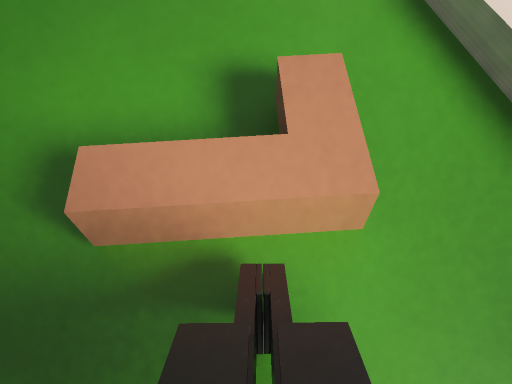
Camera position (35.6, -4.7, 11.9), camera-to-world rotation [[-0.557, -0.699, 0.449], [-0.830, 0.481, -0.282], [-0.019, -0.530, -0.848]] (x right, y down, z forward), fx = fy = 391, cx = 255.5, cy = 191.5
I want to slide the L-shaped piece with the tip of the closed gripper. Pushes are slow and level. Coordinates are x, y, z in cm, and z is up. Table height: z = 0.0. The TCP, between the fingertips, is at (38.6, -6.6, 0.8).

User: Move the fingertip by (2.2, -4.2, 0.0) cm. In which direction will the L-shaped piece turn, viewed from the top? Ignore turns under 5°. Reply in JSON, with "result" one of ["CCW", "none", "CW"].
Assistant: {"result": "CCW"}
